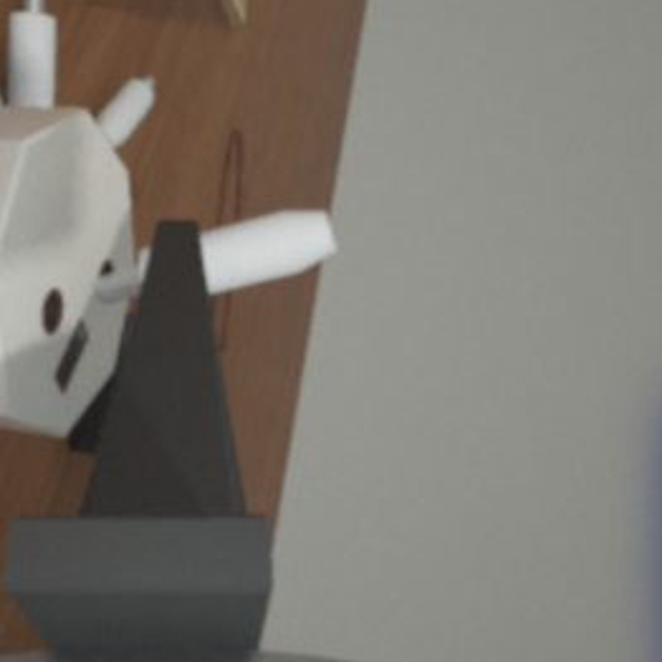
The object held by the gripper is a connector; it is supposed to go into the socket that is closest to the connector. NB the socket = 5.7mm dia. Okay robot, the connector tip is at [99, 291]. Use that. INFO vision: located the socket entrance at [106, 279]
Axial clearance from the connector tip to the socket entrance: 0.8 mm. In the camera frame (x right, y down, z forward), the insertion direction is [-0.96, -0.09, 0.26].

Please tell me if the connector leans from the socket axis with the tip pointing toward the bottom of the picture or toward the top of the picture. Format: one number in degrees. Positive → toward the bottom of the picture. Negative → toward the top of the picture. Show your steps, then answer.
Tip at [99, 291]
30 mm back along its center line: [245, 253]
If it were straight, that would be at [249, 306]
The difference has a component of 53.0 px toward the top of the picture
At about 5.41 px/mm, that's 53.0 / 5.41 = 9.8 mm
Its tail end leans asin(9.8 / 30) = 19° that way, so its tip points toward the bottom of the picture
Final answer: 19

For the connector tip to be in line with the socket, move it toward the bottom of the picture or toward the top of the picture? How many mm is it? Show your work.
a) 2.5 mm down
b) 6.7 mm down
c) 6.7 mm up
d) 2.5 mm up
Tip at [99, 291], socket at [106, 279]
Gap along the axis ≈ 0.8 mm
Pushed straight in, it lands at [95, 290]
Its miss has a component of 12.4 px toward the bottom of the picture
Scale that way ≈ 5.04 px/mm
Offset = 12.4 / 5.04 = 2.5 mm
Final answer: d

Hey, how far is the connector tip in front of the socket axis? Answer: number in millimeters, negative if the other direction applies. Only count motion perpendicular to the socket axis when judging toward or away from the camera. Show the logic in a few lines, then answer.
Tip at [99, 291], socket at [106, 279]
Gap along the axis ≈ 0.8 mm
Pushed straight in, it lands at [95, 290]
Its miss has a component of 9.3 px toward the viewer
Scale that way ≈ 1.99 px/mm
Offset = 9.3 / 1.99 = 4.7 mm
Final answer: 4.7
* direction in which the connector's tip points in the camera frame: [-0.94, 0.24, 0.24]
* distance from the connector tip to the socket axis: 5.3 mm
